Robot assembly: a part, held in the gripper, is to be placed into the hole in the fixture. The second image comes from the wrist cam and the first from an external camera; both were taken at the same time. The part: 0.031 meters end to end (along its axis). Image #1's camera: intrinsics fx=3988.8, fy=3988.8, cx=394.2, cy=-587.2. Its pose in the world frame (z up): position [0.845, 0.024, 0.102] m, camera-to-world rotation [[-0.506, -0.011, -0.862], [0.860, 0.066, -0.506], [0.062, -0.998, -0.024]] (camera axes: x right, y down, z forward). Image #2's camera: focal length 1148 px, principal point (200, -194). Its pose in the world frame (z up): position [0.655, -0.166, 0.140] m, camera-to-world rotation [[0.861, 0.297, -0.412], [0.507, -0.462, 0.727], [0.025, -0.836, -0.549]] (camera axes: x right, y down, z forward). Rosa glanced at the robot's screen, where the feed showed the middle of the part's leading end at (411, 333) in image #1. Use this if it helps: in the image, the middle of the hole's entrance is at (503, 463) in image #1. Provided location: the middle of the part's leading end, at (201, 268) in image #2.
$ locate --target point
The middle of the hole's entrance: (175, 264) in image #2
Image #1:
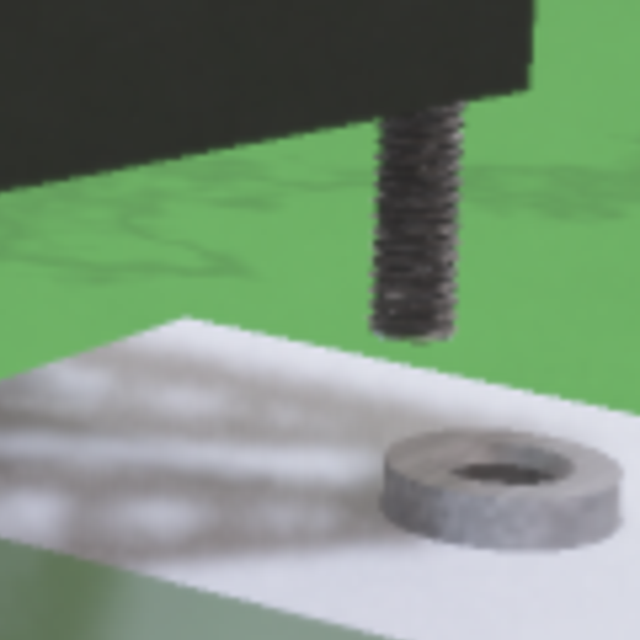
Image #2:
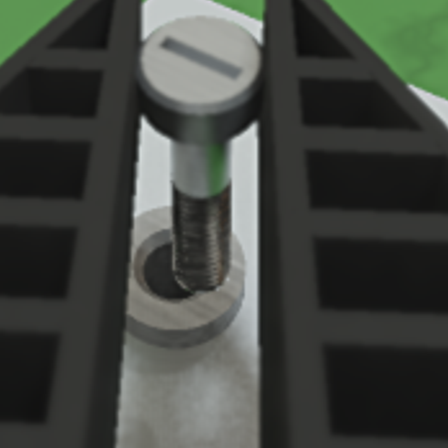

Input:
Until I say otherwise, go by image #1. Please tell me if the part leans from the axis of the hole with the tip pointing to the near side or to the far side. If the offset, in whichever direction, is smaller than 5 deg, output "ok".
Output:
ok
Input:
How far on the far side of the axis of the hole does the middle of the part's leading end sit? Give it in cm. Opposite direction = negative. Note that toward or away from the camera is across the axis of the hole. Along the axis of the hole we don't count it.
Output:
-0.29
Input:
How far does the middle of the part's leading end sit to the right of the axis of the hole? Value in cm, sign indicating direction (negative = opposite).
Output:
-0.65
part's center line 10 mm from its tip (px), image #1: (418, 178)
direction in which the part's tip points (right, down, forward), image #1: [-0.04, 1.00, 0.00]
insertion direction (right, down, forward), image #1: [-0.06, 1.00, 0.02]
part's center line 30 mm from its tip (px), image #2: (200, 63)
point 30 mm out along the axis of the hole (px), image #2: (179, 73)
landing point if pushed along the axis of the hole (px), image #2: (199, 319)
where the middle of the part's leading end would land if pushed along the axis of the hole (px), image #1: (403, 468)
